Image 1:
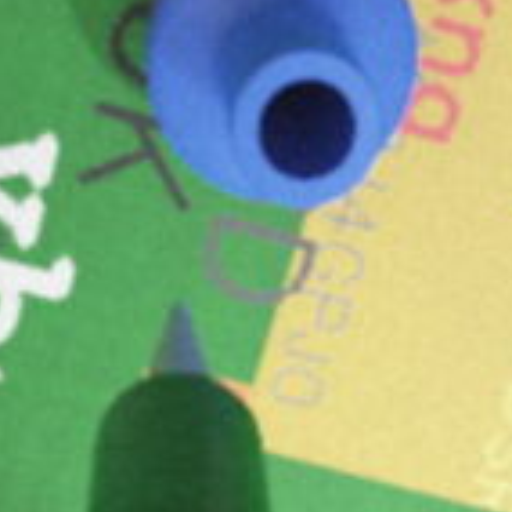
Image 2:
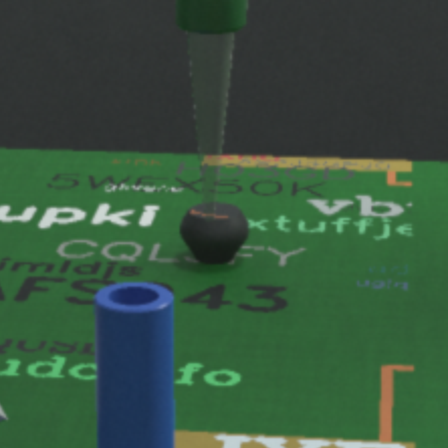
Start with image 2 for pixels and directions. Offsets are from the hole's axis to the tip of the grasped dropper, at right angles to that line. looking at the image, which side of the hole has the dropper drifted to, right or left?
right
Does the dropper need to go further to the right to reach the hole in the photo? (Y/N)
N
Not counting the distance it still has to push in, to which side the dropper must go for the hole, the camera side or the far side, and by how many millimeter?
To the far side, 12 mm.
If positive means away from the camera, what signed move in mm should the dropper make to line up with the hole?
+12 mm
